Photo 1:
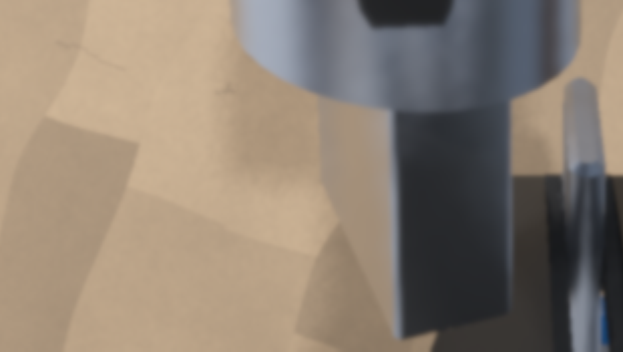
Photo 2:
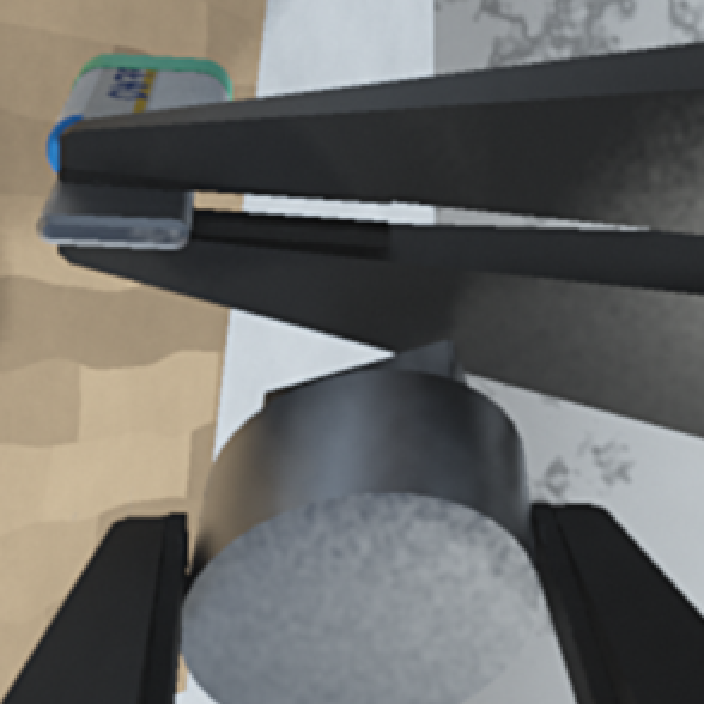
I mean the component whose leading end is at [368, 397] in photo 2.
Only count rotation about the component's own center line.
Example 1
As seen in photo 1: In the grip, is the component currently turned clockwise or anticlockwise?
Anticlockwise
